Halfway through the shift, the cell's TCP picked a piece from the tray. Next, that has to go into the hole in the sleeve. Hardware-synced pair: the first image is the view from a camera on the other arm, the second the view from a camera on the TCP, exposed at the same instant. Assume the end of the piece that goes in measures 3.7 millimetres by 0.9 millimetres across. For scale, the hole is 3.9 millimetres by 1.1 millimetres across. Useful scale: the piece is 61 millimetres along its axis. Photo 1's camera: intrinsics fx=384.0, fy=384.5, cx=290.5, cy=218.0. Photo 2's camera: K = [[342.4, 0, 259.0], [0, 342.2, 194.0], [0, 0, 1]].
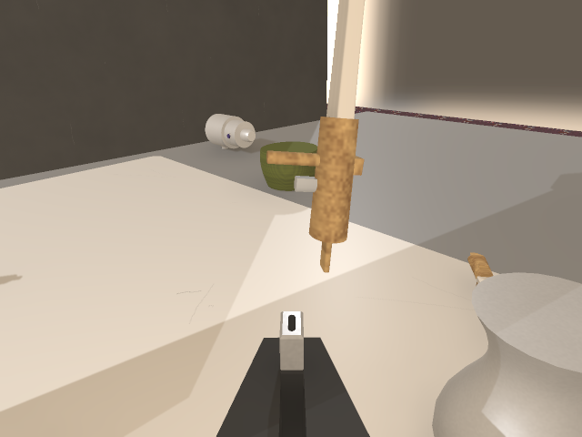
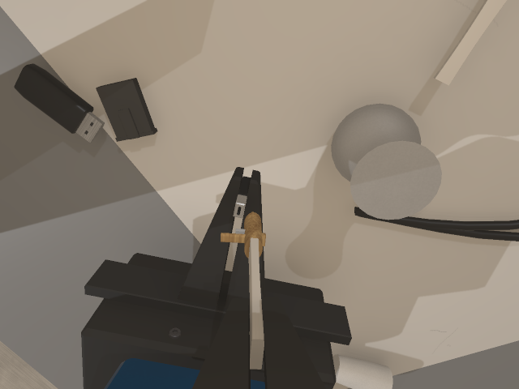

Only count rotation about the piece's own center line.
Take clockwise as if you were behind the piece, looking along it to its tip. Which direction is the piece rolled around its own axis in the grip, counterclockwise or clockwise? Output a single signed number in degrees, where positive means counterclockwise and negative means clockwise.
-6

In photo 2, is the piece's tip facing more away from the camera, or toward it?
Away

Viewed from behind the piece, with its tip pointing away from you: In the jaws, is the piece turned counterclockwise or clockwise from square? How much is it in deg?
6° clockwise
